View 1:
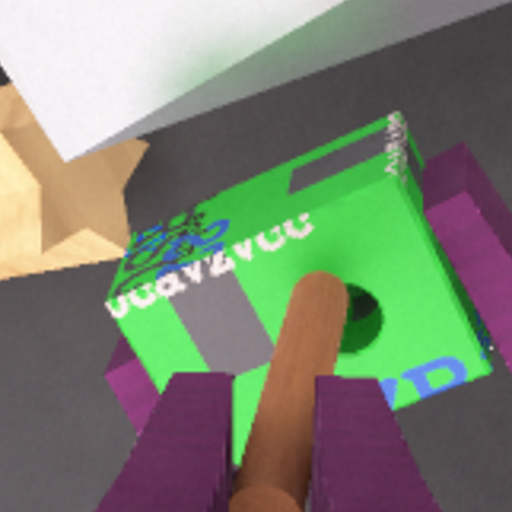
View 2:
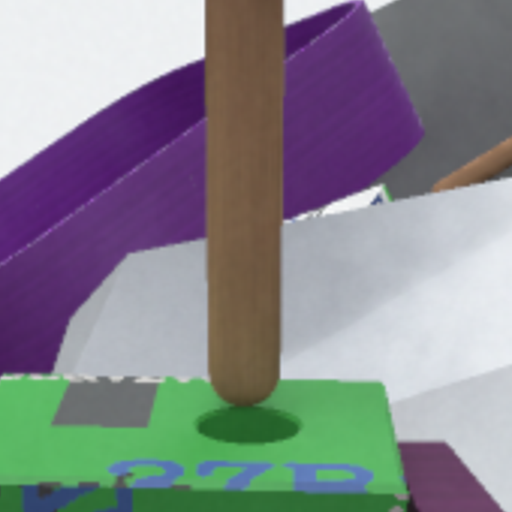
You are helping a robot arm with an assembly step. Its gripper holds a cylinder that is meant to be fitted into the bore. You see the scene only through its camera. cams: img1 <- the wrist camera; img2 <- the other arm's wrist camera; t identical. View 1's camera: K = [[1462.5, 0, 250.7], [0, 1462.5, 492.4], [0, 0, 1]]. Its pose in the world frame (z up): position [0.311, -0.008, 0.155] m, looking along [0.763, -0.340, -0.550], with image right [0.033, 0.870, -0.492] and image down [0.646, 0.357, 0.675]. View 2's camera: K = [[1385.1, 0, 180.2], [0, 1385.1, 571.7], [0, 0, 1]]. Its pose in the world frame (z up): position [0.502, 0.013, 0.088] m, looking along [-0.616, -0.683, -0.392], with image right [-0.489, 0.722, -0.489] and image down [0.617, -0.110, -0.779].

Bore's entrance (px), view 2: (248,424)
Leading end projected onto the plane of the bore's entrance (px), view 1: (322,288)
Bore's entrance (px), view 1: (343,320)
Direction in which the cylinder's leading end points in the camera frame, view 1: [0.14, -0.50, 0.85]
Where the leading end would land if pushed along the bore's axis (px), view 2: (244,406)
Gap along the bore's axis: 0.1 mm
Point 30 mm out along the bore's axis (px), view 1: (330,467)
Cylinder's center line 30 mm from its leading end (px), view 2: (244,29)

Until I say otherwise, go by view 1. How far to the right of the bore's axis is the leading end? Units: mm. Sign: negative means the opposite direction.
-2.7

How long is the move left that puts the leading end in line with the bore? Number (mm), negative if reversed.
-2.7

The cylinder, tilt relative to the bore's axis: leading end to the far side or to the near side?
Far side
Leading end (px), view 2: (244,405)
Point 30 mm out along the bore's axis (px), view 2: (256,38)
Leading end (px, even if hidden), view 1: (322,289)

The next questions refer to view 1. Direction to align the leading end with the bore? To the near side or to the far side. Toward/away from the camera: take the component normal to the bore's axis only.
Far side

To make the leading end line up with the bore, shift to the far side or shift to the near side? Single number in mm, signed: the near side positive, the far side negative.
-3.6
